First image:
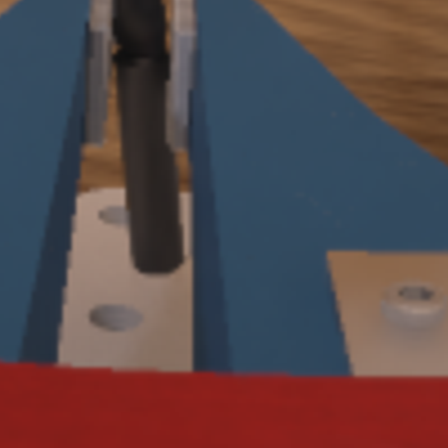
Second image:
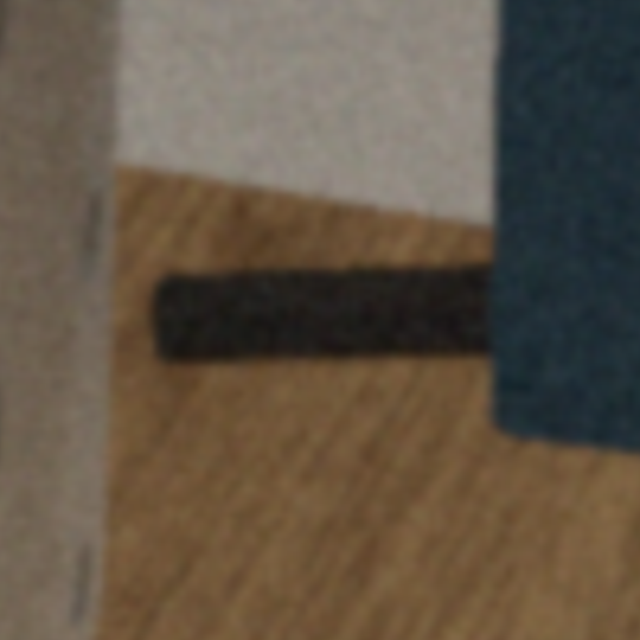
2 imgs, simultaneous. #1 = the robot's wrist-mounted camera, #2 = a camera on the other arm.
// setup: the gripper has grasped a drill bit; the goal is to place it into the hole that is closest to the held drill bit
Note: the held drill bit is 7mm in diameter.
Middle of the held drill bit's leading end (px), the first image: (158, 264)
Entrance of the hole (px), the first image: (115, 317)
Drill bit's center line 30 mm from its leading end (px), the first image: (141, 59)
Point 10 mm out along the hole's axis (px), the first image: (119, 249)
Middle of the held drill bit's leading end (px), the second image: (155, 319)
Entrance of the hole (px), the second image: (92, 236)
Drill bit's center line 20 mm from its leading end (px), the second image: (421, 312)
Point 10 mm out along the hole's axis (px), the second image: (219, 251)
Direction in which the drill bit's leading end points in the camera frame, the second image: [-0.98, 0.00, 0.19]
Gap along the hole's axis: 6 mm
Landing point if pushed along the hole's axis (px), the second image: (75, 309)
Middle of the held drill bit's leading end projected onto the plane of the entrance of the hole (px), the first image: (156, 306)
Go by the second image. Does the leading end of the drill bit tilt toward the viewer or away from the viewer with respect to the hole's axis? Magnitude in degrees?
Toward, 3 degrees
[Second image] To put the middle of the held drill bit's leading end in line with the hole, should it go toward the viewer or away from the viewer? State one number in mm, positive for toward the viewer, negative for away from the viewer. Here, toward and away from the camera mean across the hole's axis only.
-3
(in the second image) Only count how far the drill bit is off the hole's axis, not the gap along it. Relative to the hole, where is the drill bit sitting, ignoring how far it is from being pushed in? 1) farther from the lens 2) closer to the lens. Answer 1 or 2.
2
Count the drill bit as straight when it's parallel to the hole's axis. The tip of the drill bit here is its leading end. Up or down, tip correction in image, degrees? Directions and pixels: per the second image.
Up 8°
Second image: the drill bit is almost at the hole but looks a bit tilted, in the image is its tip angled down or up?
its tip is angled down.
